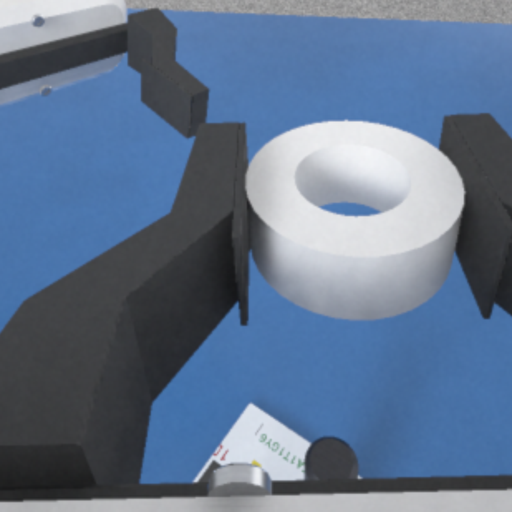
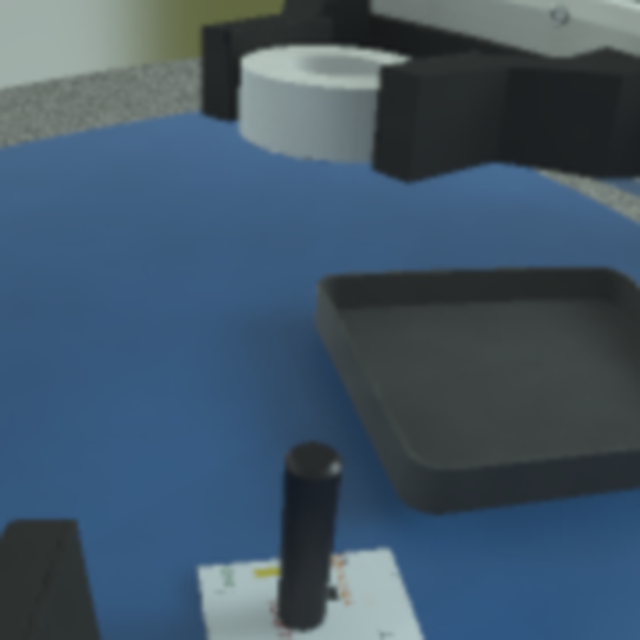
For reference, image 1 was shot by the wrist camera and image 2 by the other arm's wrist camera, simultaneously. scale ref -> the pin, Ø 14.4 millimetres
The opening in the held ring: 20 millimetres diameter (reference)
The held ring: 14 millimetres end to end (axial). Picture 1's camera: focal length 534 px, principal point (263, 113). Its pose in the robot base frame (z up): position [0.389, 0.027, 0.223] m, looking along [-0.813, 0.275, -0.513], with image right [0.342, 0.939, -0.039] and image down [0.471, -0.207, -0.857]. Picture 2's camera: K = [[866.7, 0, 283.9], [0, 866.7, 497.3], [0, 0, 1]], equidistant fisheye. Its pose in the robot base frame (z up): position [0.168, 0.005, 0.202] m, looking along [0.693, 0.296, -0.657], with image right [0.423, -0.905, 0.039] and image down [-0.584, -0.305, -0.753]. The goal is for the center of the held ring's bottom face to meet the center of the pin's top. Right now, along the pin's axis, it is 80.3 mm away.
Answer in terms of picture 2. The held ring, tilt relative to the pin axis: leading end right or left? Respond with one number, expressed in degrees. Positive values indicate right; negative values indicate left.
0
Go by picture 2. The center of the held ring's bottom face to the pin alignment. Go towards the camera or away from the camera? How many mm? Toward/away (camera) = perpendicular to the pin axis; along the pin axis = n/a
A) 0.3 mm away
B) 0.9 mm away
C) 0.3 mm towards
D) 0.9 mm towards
D
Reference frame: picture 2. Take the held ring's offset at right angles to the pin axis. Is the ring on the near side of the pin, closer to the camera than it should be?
No
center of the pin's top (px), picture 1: (331, 460)
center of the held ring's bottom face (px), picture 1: (348, 237)
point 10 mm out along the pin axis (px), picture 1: (332, 440)
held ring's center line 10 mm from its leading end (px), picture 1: (350, 195)
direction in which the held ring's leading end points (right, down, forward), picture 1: [0.04, 0.86, 0.51]
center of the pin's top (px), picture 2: (313, 455)
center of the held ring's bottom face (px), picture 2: (334, 133)
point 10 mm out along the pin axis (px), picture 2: (316, 422)
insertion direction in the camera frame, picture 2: [-0.04, 0.75, 0.66]
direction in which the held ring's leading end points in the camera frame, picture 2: [-0.04, 0.75, 0.66]
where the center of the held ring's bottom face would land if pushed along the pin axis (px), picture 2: (311, 453)
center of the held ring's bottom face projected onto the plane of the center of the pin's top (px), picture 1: (335, 462)
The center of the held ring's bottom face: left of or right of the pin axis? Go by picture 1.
right
